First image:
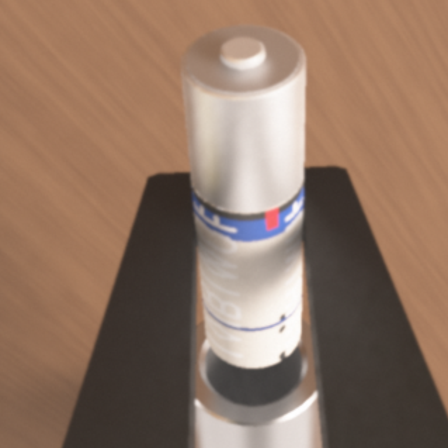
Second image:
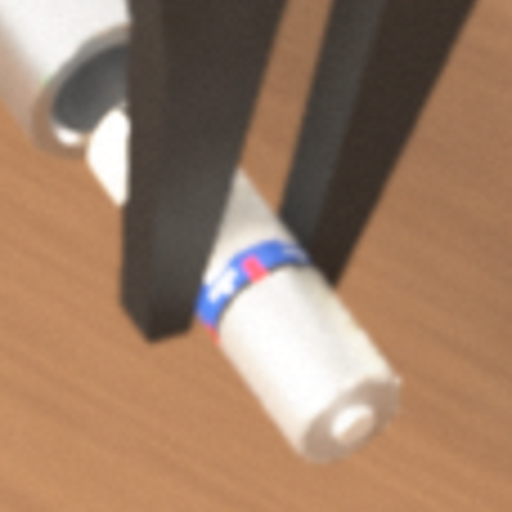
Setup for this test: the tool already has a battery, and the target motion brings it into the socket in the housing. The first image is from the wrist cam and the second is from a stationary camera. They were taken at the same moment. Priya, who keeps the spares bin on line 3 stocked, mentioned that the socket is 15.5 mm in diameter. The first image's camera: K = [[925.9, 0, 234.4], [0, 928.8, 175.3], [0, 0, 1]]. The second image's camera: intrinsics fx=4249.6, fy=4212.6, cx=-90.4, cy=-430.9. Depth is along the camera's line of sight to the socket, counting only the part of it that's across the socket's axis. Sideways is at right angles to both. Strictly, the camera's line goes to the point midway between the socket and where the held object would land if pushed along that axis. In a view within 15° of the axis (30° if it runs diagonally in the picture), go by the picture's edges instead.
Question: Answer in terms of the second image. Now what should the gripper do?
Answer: It's lined up and straight, so slide it straight in.
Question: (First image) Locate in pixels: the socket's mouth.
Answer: (253, 359)
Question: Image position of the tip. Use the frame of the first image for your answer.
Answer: (253, 329)
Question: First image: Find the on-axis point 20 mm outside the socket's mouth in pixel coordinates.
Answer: (249, 275)
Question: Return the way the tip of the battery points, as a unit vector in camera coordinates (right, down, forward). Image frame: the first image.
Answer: [0.04, 0.73, 0.68]
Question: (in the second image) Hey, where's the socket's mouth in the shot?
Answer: (110, 92)
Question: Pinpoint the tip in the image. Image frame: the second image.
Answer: (139, 133)
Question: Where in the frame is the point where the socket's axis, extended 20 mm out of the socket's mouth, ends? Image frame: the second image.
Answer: (190, 200)
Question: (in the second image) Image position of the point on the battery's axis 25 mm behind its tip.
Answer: (241, 272)
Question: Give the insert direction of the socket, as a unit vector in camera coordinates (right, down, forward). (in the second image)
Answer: [-0.45, -0.57, 0.68]
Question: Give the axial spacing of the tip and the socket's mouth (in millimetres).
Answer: 7.8
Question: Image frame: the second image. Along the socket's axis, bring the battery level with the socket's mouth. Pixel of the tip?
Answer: (109, 91)
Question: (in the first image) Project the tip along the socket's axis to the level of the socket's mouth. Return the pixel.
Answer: (254, 360)
